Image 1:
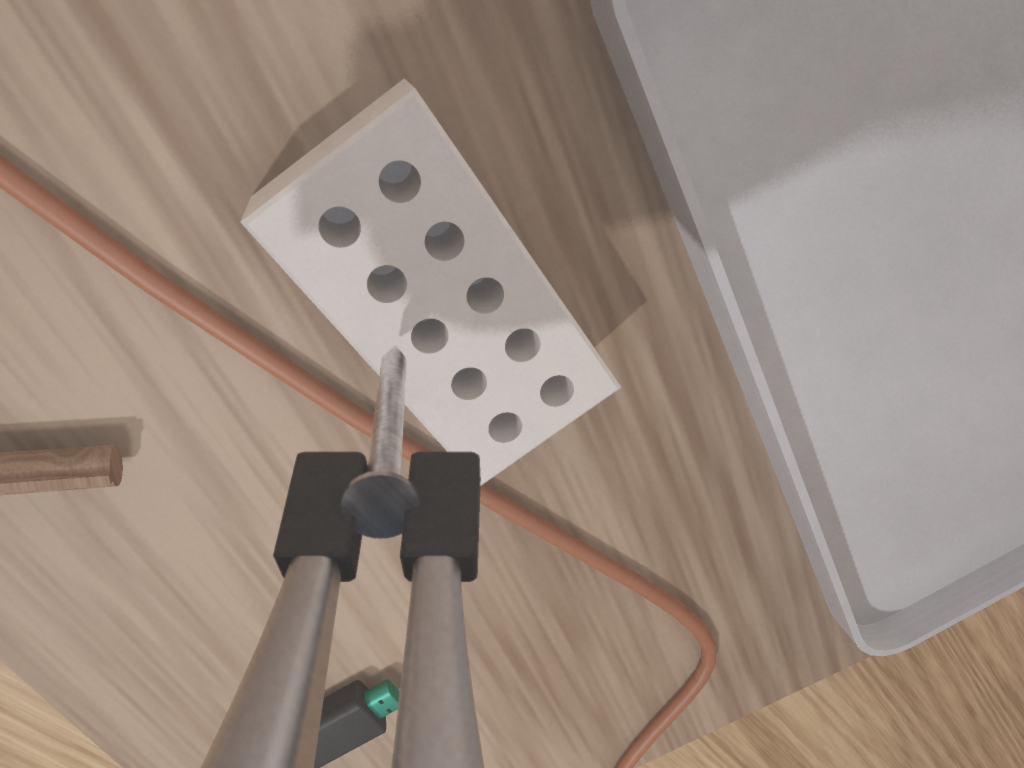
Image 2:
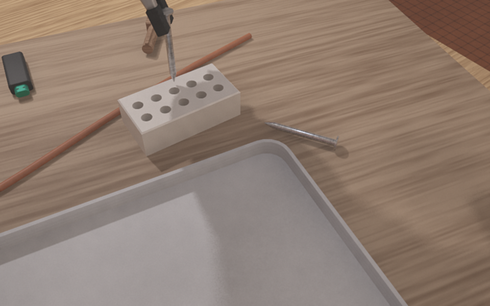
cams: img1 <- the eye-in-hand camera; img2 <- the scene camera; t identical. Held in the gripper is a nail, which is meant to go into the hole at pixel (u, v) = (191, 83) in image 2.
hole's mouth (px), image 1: (386, 284)
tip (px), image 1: (395, 346)
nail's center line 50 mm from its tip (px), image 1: (382, 493)
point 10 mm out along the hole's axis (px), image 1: (390, 301)
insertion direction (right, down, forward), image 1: [-0.21, -0.44, 0.87]
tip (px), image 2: (174, 81)
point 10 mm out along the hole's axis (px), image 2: (190, 72)
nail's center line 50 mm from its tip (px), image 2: (165, 16)
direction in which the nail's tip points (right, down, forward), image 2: [0.01, 0.74, 0.67]
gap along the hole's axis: 2.5 mm
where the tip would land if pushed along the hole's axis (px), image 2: (174, 84)
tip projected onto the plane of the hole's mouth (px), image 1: (394, 341)
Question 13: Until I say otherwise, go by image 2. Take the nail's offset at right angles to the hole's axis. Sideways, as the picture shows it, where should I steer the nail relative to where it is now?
Further right
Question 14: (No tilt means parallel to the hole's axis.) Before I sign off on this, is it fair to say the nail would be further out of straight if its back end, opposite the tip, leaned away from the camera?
Yes
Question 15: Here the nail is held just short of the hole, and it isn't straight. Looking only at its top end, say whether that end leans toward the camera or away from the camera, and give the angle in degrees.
Away from the camera, 6.7°
